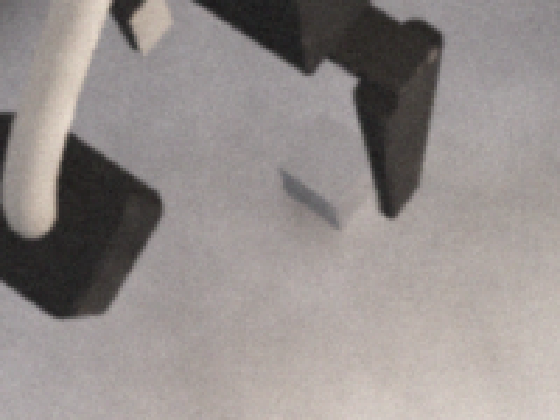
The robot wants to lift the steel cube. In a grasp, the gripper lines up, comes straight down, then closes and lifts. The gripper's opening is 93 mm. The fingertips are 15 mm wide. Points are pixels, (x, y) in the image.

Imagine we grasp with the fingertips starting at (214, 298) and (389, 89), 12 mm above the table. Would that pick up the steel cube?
Yes
